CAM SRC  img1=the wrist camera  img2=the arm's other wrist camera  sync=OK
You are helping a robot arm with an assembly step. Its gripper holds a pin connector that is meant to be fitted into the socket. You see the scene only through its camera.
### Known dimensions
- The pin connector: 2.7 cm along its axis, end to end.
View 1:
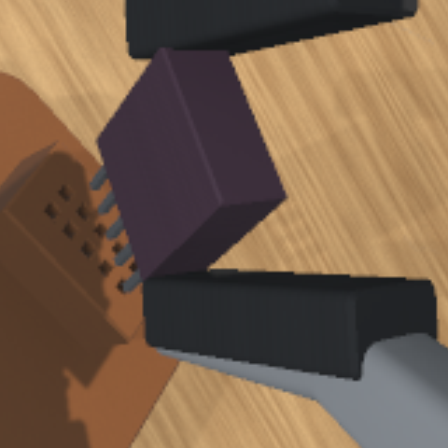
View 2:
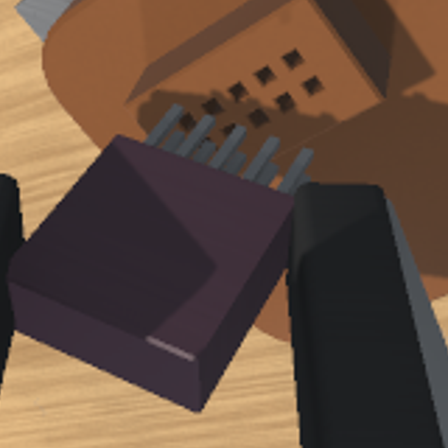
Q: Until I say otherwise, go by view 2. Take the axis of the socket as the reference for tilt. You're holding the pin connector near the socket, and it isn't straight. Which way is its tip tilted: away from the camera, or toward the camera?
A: toward
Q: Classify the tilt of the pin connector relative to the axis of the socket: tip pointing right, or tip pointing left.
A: right
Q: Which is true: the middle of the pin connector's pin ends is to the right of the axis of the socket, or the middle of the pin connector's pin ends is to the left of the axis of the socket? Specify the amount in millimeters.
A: 0.7 mm right
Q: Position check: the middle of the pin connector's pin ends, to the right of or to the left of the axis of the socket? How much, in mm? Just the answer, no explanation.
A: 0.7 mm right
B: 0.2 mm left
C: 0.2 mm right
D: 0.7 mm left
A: A
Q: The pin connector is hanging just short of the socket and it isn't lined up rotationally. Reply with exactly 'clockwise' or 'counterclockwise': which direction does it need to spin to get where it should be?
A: counterclockwise
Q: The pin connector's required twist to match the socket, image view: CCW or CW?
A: CCW
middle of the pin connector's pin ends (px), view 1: [122, 234]
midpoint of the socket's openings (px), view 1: [95, 240]
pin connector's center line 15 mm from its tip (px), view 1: [173, 176]
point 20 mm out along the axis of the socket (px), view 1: [197, 204]
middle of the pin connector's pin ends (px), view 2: [241, 143]
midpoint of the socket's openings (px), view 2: [248, 105]
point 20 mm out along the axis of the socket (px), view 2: [206, 216]
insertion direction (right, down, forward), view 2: [0.23, -0.56, 0.79]
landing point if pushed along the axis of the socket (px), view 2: [253, 111]
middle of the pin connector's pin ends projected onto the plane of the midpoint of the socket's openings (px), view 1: [92, 245]
